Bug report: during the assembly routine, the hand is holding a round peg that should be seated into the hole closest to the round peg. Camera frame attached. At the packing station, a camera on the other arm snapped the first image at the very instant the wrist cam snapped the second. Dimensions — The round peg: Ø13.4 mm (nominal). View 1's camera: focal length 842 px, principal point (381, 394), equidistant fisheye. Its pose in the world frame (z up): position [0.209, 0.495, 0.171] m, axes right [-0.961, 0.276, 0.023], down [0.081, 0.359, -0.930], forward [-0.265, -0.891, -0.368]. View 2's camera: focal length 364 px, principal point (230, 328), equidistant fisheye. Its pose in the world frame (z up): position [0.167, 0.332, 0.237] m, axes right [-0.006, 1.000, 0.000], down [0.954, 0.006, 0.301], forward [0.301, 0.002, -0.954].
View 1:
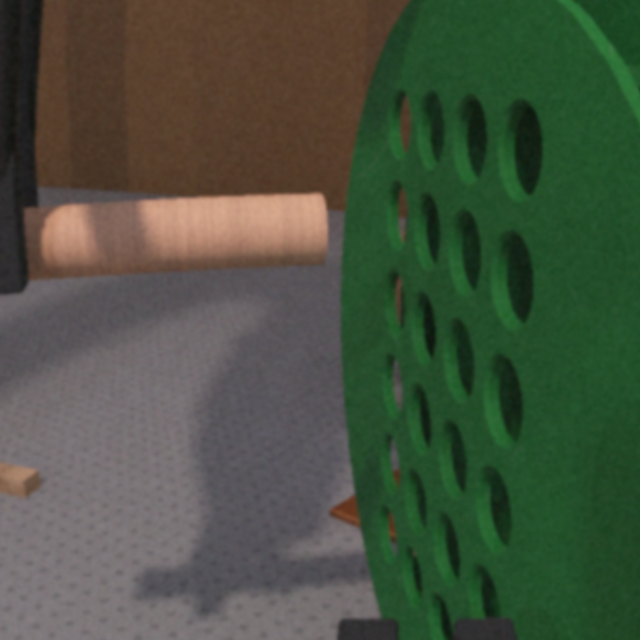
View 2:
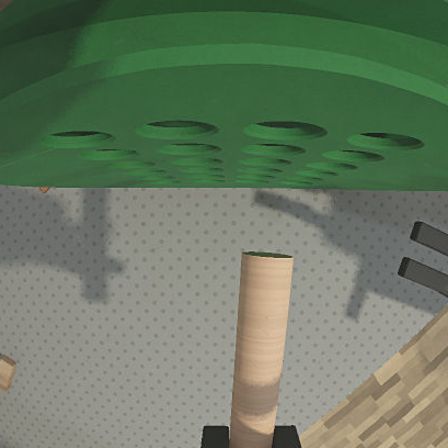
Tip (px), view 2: (267, 254)
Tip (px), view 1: (321, 229)
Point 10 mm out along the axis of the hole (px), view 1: (415, 254)
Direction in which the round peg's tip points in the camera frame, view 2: [0.06, -0.95, -0.30]
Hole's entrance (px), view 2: (273, 150)
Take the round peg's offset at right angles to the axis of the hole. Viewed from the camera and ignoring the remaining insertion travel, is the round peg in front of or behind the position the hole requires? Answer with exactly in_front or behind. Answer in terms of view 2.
in_front
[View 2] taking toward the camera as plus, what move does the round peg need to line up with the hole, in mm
-5.3 mm
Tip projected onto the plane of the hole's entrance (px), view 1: (462, 225)
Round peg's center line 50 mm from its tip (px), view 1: (53, 242)
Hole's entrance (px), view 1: (463, 253)
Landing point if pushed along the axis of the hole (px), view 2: (269, 146)
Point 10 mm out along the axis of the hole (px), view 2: (272, 186)
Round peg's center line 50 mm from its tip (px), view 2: (252, 423)
